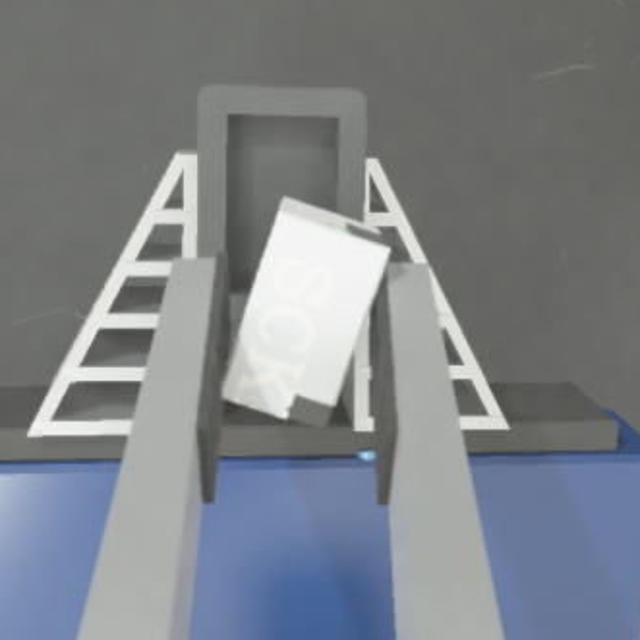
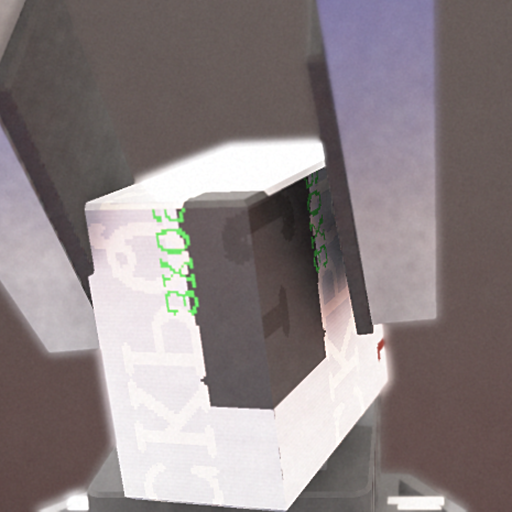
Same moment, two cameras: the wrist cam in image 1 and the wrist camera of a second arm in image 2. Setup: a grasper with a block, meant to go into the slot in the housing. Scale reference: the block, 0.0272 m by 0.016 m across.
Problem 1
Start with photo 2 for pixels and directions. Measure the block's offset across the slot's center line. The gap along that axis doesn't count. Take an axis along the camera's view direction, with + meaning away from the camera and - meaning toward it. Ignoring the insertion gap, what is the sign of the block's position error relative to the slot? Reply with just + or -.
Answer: -

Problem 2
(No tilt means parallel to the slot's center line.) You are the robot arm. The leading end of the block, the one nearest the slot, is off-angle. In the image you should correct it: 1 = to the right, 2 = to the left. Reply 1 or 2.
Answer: 2

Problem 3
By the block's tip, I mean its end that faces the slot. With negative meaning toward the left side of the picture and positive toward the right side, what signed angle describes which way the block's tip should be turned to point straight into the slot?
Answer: -5°

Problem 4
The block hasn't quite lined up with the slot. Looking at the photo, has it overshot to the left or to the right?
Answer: It has overshot to the right.

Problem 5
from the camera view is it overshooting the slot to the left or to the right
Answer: to the right

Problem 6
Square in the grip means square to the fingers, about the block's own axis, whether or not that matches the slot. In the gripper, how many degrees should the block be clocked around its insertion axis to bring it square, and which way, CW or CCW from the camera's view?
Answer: 18° CCW

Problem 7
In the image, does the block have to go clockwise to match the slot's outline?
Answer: No.

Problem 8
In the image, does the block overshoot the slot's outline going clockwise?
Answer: Yes.

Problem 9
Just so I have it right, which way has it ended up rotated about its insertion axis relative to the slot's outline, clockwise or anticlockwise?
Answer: Clockwise
